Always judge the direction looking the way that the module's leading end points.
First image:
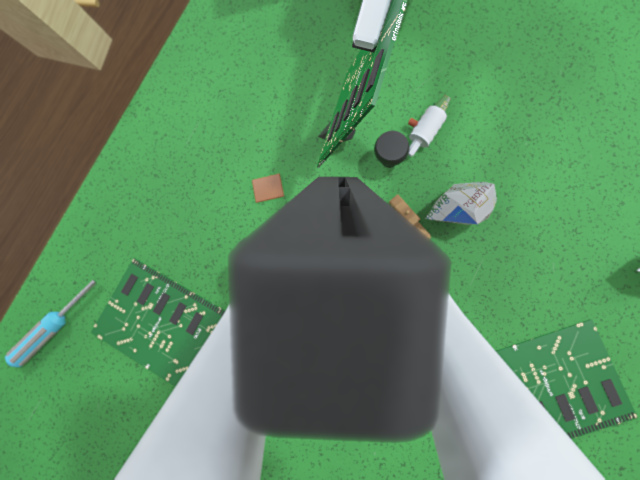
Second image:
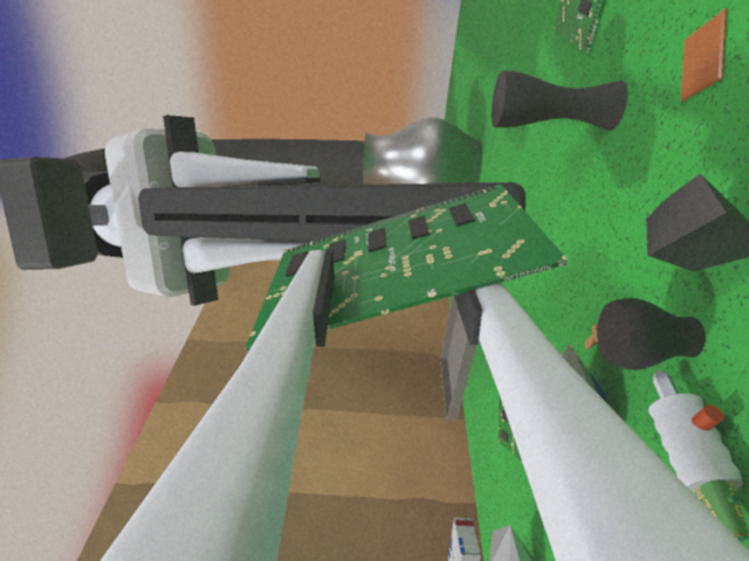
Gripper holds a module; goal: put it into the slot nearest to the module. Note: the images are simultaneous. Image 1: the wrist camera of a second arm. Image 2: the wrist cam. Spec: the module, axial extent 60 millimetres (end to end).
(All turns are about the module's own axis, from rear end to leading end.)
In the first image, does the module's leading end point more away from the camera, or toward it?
Toward
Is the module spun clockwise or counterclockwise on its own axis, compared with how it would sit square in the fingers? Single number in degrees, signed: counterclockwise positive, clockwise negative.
17
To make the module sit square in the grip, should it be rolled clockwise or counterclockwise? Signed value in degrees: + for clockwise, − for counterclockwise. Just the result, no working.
17
